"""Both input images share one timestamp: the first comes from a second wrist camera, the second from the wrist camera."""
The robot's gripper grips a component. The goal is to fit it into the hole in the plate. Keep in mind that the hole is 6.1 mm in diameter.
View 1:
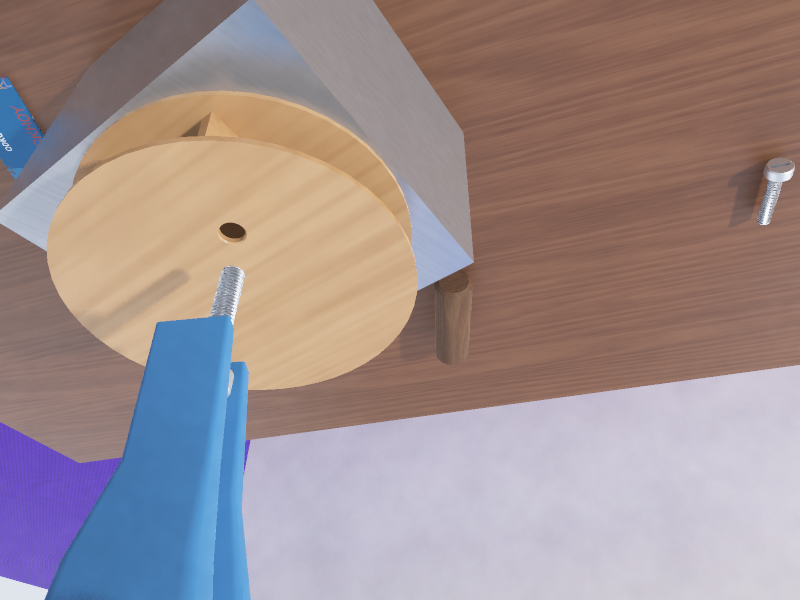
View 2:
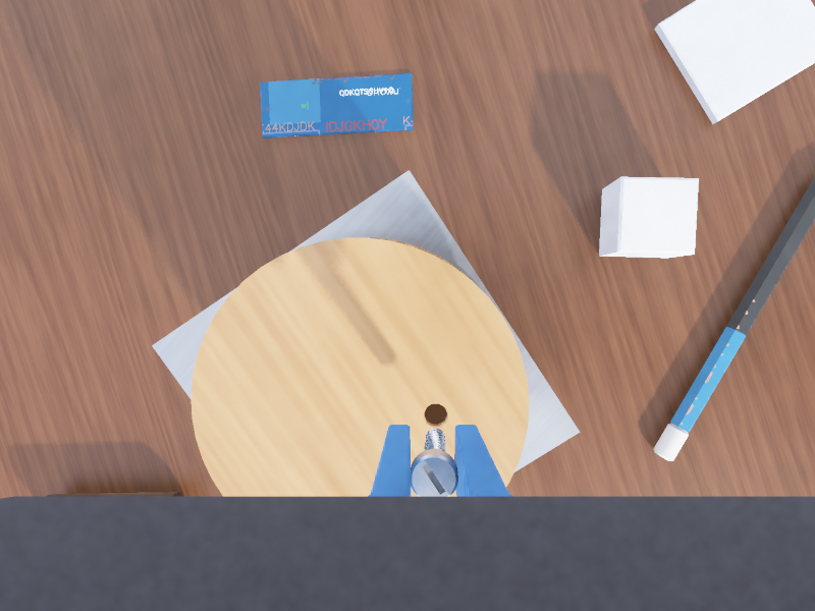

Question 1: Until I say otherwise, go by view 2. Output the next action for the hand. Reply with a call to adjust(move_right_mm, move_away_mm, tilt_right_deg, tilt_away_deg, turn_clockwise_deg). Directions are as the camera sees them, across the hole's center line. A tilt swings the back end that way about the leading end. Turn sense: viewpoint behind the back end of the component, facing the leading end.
adjust(0.4, -1.7, 2, 4, 0)
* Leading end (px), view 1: (233, 272)
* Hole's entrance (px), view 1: (232, 233)
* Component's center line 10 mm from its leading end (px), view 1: (224, 308)
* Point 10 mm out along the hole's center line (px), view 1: (226, 264)
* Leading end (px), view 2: (435, 437)
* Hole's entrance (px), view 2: (435, 415)
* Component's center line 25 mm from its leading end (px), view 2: (434, 471)
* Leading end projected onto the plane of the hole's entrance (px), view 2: (434, 421)
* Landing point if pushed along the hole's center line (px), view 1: (240, 234)
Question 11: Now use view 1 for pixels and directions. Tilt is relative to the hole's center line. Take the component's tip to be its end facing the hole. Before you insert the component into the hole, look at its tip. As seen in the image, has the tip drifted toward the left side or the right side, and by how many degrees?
The right side, 3 degrees
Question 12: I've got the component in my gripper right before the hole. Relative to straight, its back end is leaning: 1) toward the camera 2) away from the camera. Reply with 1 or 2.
2
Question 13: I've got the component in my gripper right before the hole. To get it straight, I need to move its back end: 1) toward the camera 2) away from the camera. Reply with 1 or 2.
1
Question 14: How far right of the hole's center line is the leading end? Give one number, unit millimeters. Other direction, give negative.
+1.8
